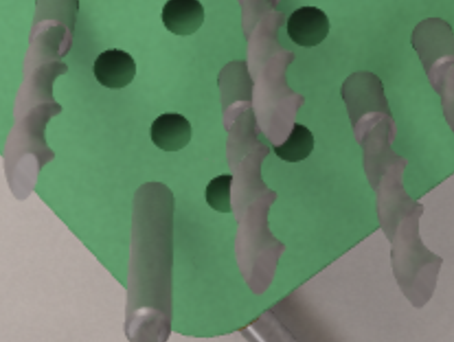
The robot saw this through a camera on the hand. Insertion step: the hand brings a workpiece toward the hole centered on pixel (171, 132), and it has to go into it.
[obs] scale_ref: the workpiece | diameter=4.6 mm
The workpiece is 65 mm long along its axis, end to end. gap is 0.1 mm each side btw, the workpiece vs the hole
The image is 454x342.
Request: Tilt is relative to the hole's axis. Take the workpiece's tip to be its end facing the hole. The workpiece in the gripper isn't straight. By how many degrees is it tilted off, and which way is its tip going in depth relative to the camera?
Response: 2°, tip toward the camera

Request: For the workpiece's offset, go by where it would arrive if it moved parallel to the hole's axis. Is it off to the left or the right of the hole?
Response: left

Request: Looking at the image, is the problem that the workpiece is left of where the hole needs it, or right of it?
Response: It's left of it.

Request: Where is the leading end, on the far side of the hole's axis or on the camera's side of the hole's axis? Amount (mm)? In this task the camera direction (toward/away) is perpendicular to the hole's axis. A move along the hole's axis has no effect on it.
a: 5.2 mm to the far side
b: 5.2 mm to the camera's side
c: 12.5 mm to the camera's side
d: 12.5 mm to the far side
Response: a

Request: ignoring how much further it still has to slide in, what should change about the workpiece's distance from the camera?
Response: make it closer

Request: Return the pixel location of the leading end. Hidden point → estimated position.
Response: [153, 198]

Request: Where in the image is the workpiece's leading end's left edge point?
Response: [137, 198]

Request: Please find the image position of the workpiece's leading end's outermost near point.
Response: [153, 183]

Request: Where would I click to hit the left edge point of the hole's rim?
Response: [149, 132]

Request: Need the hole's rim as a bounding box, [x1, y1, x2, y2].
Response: [150, 112, 192, 151]

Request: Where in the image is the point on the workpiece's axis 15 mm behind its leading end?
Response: [150, 260]

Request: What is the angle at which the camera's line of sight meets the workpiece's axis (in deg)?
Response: 26

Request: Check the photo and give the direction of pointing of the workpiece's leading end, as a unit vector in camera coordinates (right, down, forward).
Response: [0.00, -0.36, 0.93]

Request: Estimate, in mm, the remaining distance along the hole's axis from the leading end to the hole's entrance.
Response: 6.9 mm

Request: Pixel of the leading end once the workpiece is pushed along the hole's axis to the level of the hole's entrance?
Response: [153, 173]
